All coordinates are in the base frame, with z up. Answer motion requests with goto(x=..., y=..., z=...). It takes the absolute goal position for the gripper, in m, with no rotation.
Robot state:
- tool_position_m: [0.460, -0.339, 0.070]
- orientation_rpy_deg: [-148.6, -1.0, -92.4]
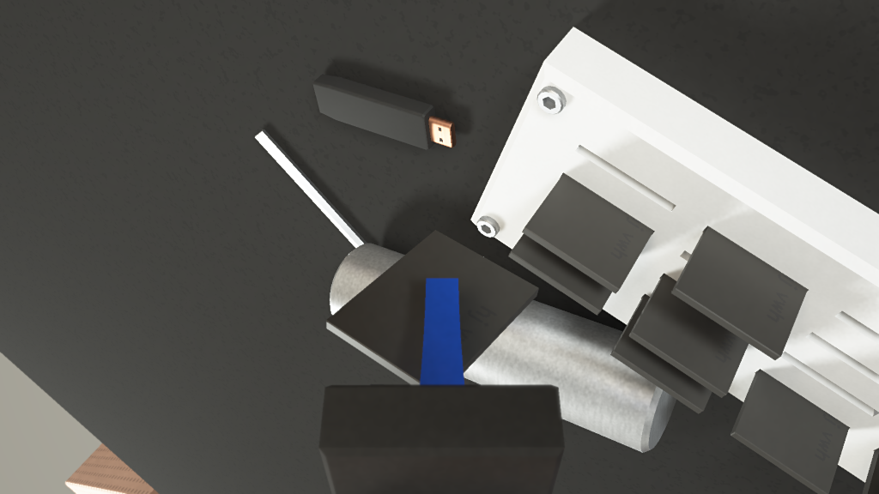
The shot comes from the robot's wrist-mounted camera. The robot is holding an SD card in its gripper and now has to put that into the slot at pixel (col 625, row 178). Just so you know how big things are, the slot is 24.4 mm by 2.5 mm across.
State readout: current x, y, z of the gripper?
[0.460, -0.339, 0.070]
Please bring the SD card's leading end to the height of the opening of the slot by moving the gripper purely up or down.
goto(x=0.460, y=-0.339, z=0.031)
